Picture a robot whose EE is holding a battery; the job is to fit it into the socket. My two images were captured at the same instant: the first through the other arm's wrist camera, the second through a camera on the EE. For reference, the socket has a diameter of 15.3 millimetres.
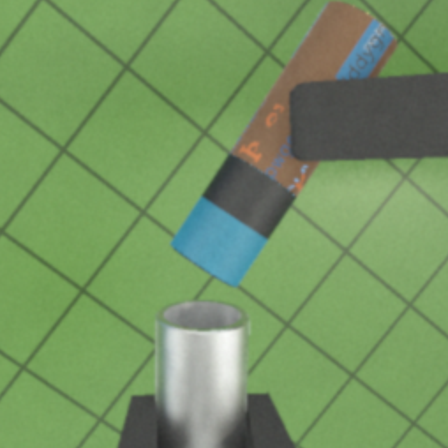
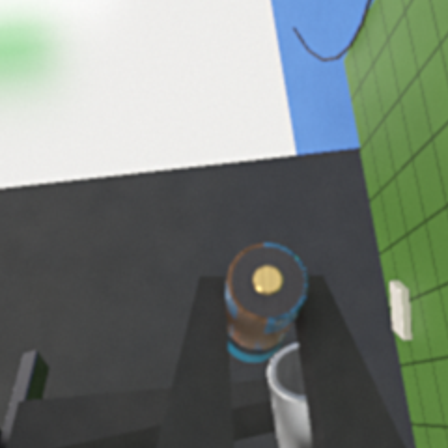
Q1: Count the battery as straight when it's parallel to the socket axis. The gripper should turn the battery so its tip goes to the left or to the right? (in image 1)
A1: So the tip goes to the right.
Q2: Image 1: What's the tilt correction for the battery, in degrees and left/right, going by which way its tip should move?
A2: 32.6° right
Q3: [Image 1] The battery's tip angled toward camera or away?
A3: toward
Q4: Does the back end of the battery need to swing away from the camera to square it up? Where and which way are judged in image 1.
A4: No
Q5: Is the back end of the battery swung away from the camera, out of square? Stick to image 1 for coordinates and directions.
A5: Yes
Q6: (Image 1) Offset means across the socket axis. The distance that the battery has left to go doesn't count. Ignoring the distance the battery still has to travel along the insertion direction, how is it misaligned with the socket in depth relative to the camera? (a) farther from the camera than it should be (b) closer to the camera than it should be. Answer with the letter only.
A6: b
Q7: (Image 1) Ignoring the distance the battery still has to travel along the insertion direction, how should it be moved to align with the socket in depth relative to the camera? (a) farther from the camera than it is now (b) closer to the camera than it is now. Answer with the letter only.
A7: a
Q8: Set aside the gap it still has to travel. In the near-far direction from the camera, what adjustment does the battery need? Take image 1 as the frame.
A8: Move it farther from the camera.
